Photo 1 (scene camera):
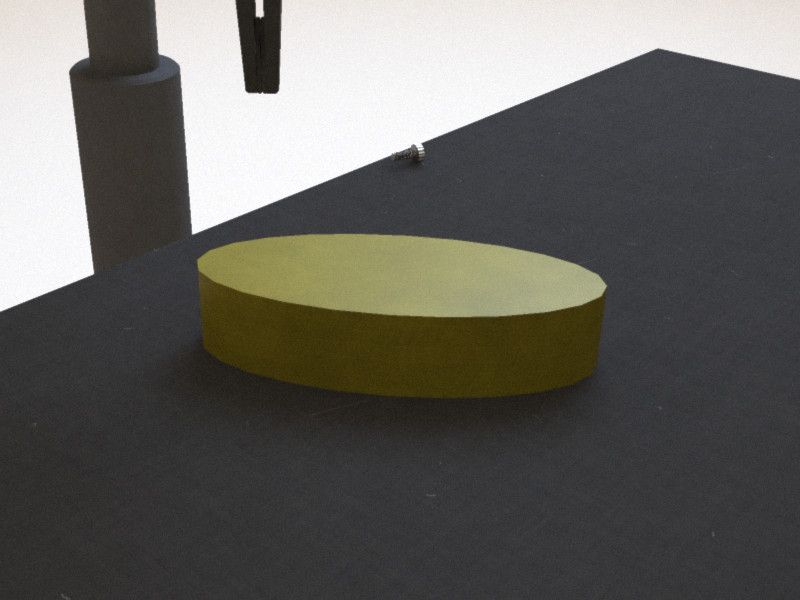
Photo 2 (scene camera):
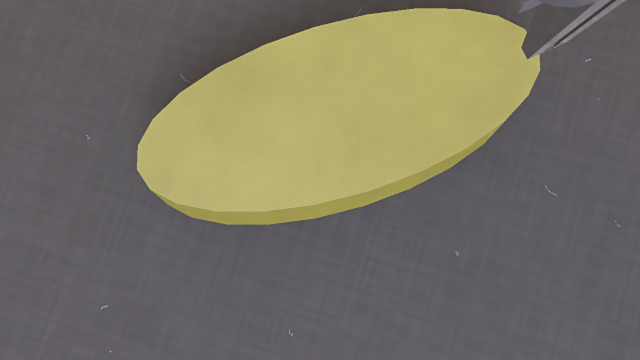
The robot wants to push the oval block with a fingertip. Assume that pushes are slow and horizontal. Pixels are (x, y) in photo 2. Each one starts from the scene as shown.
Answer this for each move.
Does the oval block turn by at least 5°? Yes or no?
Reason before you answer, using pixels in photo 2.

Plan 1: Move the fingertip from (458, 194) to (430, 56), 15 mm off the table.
Center of mass: (339, 119)
Looking along the push, its line passes 53 mm right of the center of mass.
Pushing on the right turns it counterclockwise.
Answer: Yes

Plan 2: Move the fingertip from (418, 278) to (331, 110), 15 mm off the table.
Center of mass: (339, 119)
The line of the push goes through the center of mass.
That leaves almost no lever to turn it.
Answer: No

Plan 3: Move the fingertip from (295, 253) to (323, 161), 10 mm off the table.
Center of mass: (339, 119)
Looking along the push, its line passes 3 mm left of the center of mass.
That leaves almost no lever to turn it.
Answer: No

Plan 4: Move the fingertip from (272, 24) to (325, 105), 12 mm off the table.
Center of mass: (339, 119)
Looking along the push, its line passes 1 mm right of the center of mass.
That leaves almost no lever to turn it.
Answer: No
